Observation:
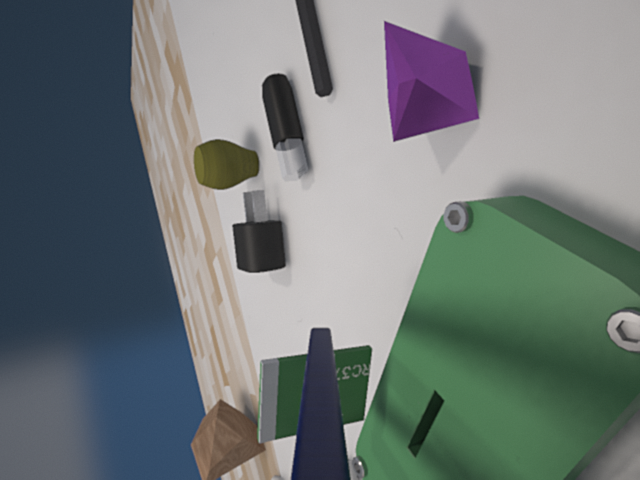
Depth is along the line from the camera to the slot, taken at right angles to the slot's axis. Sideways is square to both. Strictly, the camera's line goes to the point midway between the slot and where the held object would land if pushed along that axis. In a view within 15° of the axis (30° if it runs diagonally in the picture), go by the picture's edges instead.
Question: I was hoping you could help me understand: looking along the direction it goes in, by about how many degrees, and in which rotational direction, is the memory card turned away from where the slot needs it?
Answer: 17.1° counterclockwise
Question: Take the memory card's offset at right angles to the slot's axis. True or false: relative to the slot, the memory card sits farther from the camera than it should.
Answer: True
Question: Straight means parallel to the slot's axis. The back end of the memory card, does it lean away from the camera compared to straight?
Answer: Yes
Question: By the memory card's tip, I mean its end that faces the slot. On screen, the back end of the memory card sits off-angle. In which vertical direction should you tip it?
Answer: Down
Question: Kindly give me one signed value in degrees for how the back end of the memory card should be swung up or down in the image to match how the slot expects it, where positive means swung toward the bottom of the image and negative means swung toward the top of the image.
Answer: +9.7°
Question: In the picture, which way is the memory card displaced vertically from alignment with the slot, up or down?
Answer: Up
